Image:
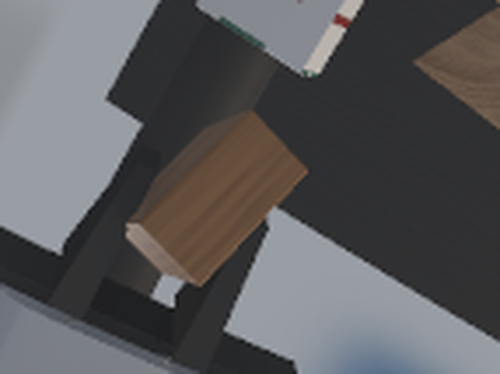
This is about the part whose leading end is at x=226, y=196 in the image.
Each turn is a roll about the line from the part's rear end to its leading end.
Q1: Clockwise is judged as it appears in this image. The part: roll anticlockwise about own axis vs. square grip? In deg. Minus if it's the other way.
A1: -19
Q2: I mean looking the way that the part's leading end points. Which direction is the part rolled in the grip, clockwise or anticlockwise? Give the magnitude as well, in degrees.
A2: anticlockwise, 19°
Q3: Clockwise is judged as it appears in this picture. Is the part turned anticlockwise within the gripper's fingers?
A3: no
